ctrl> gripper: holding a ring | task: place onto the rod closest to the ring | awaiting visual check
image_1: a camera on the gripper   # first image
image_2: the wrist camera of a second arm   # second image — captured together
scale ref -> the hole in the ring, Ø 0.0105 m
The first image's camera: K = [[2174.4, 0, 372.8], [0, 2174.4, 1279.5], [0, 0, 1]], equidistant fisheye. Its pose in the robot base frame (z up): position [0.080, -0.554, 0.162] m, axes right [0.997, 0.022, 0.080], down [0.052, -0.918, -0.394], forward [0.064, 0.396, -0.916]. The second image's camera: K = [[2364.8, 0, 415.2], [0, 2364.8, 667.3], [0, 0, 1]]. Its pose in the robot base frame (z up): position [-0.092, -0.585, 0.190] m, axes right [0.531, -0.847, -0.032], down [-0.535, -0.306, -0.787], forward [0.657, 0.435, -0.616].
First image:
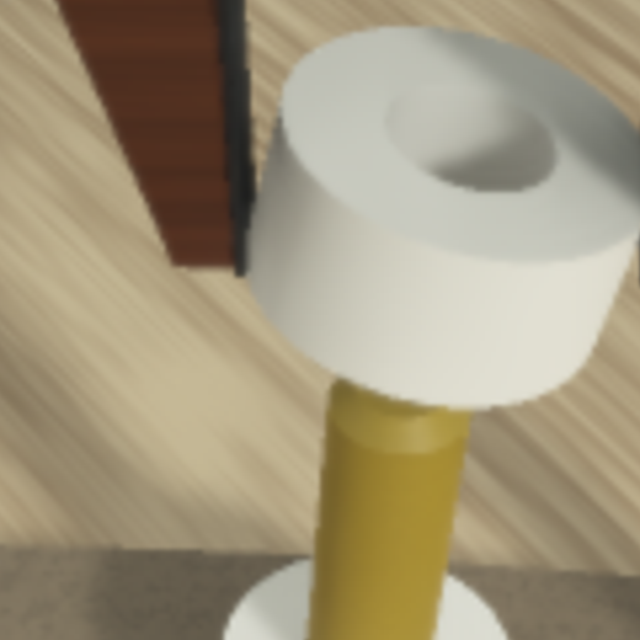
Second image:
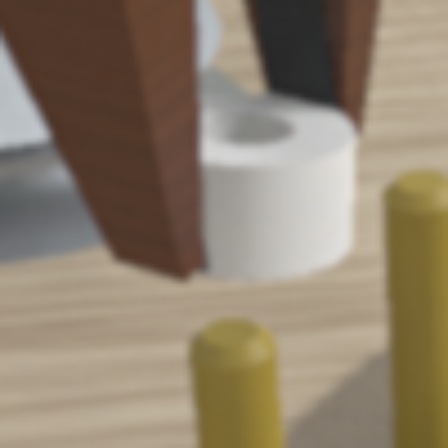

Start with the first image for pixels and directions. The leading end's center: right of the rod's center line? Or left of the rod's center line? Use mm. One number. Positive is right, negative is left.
0.4
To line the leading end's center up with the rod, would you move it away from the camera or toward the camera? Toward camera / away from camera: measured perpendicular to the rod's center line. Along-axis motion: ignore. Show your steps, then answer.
The first image: leading end at [422, 283], rod at [402, 386]
The second image: leading end at [243, 240], rod at [230, 331]
Let g be the gap along the axis, d the offset away from the first image's camera, and s the offset to the right in the first image
s ≈ 0.4 mm
In the first image it looks 6.7 mm out along the axis: 0.73 g + 0.68 d = 6.7
In the second image it looks 2.2 mm across the axis (right is positive): -0.74 d + 0.67 s = 2.2
Solving: g = 11.6 mm, d = -2.6 mm
Answer: away
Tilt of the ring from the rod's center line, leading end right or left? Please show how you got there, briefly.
Leading end at [422, 283]
10 mm back along its center line: [461, 166]
If it were straight, that would be at [438, 161]
The difference has a component of 23.9 px right
At about 16.83 px/mm, that's 23.9 / 16.83 = 1.4 mm
Its rear end leans asin(1.4 / 10) = 8° that way, so its leading end points left
Answer: left
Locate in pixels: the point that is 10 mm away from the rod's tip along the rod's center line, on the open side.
[416, 276]
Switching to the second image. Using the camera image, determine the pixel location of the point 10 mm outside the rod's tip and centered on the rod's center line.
[223, 250]
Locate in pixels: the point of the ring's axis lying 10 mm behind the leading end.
[244, 150]
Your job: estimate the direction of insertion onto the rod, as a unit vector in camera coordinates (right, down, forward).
[0.03, 0.79, 0.62]
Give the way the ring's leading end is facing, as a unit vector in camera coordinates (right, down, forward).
[-0.05, 0.85, 0.52]
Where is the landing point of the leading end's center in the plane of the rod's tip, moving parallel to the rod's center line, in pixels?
[251, 336]
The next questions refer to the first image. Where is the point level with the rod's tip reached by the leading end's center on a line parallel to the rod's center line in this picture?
[405, 412]
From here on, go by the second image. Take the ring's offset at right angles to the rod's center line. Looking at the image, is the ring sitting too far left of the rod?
No
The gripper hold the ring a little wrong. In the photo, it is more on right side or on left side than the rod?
Right side
